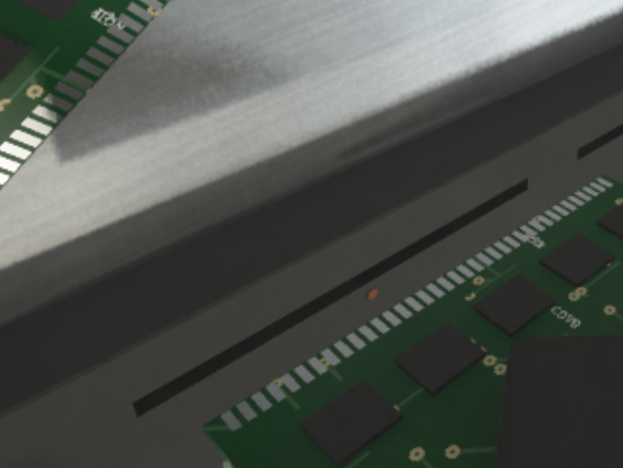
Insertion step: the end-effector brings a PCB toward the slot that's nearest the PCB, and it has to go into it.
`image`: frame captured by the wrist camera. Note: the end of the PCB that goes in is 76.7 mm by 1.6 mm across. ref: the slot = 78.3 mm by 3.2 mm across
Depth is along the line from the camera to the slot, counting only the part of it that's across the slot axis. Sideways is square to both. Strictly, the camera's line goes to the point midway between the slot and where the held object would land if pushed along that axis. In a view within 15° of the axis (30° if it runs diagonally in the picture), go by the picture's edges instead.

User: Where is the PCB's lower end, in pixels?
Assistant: (445, 276)
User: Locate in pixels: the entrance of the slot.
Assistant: (369, 275)
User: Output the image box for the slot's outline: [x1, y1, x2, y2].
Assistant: [133, 178, 527, 417]
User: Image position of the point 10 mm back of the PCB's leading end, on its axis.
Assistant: (485, 305)
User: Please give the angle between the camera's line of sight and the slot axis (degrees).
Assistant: 48.0
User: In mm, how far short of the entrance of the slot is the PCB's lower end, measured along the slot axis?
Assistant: 21.4 mm
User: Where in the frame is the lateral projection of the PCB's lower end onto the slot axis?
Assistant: (440, 335)
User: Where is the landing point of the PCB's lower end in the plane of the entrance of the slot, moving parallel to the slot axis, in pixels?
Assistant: (372, 219)
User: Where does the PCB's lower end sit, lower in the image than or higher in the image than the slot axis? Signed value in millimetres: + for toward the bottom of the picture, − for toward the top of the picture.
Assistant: -7.6
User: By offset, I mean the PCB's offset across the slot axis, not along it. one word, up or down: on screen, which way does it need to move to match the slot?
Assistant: down
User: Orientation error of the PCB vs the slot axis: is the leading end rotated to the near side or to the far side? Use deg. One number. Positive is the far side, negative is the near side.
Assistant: 1.0
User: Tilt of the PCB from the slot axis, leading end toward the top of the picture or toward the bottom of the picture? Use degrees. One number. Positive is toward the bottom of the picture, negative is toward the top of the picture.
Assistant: 0.7
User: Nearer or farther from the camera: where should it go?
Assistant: farther
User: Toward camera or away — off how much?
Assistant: 9.4 mm toward the camera.
